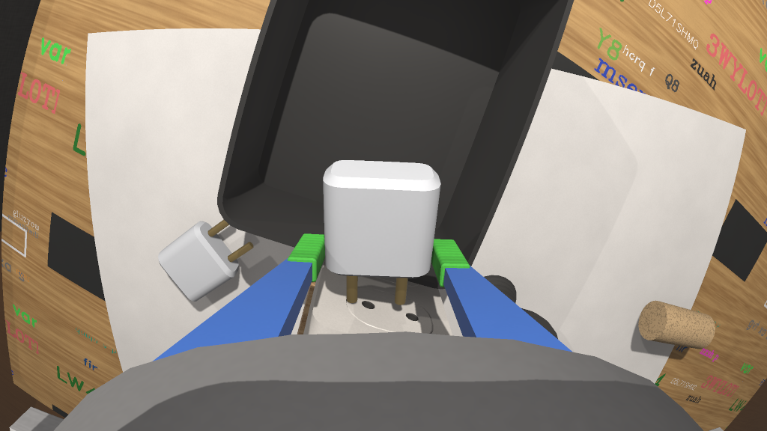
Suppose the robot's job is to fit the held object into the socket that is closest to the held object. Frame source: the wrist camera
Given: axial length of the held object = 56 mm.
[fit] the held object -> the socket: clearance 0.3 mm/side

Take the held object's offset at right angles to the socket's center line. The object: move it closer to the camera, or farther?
Farther
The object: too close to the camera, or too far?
Too close
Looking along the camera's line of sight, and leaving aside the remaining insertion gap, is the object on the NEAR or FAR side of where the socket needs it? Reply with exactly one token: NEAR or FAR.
NEAR
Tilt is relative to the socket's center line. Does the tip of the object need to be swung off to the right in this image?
No.
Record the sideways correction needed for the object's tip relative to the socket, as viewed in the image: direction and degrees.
Left, 14°
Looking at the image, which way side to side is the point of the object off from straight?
Right
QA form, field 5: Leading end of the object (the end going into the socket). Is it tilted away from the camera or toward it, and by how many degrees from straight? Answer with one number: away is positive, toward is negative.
14°
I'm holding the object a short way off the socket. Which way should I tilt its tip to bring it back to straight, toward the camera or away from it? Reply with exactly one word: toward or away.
toward
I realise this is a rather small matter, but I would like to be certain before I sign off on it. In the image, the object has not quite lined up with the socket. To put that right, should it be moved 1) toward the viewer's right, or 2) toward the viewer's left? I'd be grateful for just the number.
1
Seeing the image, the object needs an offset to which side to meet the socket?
The right
